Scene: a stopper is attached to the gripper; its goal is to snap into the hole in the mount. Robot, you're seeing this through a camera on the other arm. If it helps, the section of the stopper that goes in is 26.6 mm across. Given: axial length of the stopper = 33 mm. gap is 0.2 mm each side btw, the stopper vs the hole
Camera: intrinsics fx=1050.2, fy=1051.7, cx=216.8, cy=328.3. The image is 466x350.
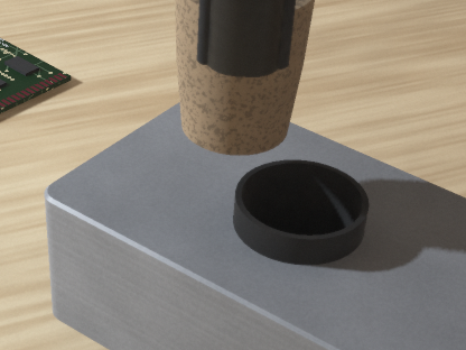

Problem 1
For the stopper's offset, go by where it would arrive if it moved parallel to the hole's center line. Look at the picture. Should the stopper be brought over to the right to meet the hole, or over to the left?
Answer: right
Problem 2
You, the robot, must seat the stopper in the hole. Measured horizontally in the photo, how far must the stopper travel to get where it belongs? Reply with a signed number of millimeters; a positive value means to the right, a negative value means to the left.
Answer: +16.4 mm
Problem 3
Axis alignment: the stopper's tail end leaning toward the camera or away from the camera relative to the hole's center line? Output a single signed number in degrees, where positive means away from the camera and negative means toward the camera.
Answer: 0
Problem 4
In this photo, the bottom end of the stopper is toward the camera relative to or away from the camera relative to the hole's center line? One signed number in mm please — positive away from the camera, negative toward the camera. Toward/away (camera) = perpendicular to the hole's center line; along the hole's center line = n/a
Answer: 7.4
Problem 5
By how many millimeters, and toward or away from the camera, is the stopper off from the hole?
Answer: 7.4 mm away from the camera.
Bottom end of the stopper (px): (234, 125)
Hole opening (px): (302, 197)
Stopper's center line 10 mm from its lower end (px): (237, 85)
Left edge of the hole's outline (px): (241, 191)
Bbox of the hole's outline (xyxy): [241, 163, 362, 235]
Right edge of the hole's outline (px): (362, 203)
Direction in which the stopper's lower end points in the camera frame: [-0.05, 0.73, 0.68]
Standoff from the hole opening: 12.0 mm
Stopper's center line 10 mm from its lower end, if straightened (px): (237, 85)
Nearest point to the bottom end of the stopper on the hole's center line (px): (308, 151)
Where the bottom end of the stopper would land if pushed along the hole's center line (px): (231, 171)
